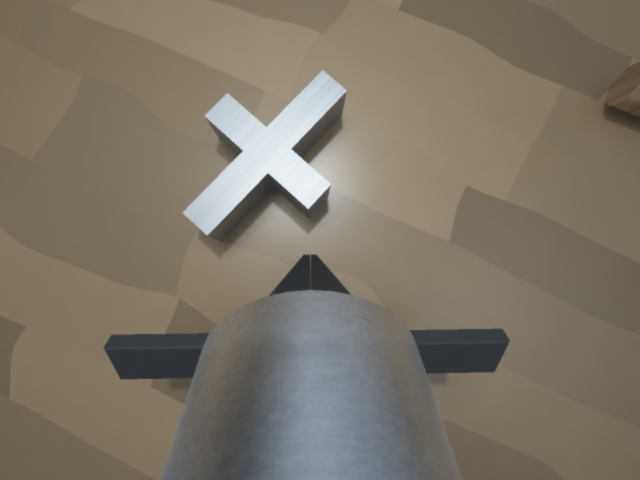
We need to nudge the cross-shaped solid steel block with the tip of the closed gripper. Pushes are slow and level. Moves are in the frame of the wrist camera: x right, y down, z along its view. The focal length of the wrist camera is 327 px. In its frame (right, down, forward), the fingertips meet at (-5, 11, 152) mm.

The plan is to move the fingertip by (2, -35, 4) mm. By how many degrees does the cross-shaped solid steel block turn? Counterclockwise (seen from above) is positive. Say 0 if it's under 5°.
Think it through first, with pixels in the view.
The push goes from (310, 263) to (314, 189).
In the view, it goes mostly up.
The center of mass is at (270, 159).
The push's line passes right of the center of mass.
Pushing up, right of the center of mass, turns it counterclockwise.
Answer: 16

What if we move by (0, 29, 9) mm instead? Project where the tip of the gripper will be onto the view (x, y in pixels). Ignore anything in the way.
(310, 321)

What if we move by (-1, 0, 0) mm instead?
(307, 263)

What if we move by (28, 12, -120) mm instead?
(569, 476)
